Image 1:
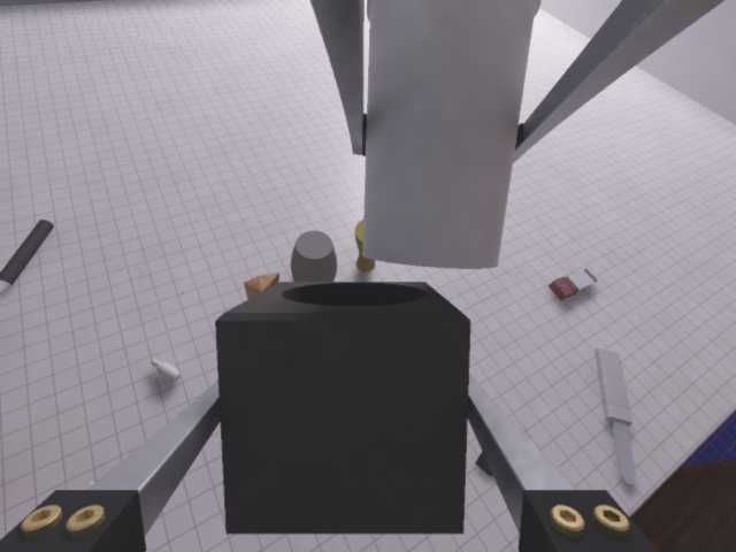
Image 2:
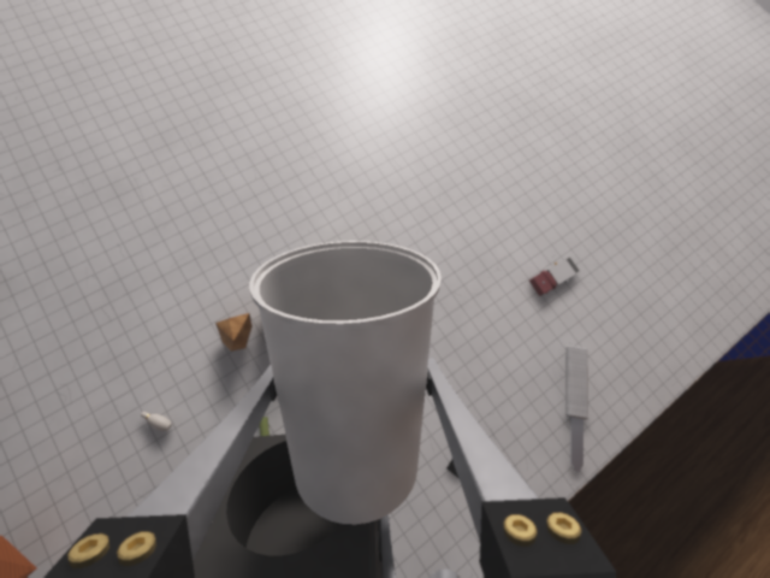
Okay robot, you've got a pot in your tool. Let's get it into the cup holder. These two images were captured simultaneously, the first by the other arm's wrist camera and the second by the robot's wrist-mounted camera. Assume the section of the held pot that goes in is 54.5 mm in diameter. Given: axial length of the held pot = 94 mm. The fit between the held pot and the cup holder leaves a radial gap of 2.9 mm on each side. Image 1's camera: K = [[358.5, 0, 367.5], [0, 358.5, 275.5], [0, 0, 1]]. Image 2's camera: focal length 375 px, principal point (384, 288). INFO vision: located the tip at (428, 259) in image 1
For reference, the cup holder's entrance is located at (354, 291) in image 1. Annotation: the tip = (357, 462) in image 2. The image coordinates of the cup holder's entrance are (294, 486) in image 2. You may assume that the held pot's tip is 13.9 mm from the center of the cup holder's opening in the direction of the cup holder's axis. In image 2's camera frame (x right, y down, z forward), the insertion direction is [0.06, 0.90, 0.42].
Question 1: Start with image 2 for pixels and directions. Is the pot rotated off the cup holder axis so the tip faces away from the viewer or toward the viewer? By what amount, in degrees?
Away, 3°

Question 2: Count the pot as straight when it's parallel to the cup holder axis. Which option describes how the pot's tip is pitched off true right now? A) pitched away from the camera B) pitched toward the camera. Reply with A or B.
A

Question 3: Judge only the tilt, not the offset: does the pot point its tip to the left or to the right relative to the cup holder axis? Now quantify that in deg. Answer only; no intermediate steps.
Left, 3°

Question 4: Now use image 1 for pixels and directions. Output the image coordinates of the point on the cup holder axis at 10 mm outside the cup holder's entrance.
(354, 268)

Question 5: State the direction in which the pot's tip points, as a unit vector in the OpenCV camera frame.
[-0.06, 0.99, 0.16]

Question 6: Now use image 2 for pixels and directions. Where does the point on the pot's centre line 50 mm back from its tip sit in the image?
(352, 375)

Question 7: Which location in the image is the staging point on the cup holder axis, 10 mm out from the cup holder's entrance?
(291, 471)

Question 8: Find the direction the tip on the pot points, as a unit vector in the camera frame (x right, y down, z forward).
[0.00, 0.89, 0.46]

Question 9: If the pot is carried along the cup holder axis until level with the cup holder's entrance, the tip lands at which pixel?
(359, 483)

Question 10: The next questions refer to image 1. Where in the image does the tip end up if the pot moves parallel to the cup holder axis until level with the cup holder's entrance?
(427, 292)
